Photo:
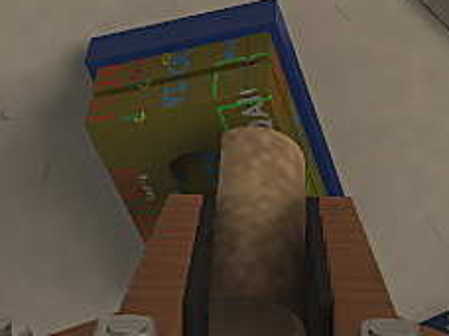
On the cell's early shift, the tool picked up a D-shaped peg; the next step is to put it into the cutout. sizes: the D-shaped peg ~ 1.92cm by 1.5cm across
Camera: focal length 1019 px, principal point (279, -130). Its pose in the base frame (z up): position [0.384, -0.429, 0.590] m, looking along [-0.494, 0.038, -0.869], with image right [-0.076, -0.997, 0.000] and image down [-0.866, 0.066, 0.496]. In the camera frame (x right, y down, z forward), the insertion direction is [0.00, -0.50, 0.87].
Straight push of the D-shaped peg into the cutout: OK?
Not yet. Tilt the D-shaped peg's tail end 2° closer to the camera, pivoting on its tip. Turn it 17° counterclockwise, as seen from its tail end. Move the D-shaped peg 8.0 mm left and 14.8 mm farther from the camera. Then push it straight in.
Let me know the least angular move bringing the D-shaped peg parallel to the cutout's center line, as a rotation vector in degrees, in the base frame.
[1, 2, 0]
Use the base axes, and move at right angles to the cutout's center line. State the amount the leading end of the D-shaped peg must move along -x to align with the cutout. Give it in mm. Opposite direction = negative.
13.6
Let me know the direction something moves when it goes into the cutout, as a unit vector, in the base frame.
[0.00, 0.00, -1.00]
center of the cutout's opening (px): (208, 188)
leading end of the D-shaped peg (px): (252, 163)
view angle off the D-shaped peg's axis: 48°
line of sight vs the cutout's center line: 47°
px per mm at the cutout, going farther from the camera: 3.6
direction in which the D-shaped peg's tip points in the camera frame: [0.02, -0.53, 0.85]
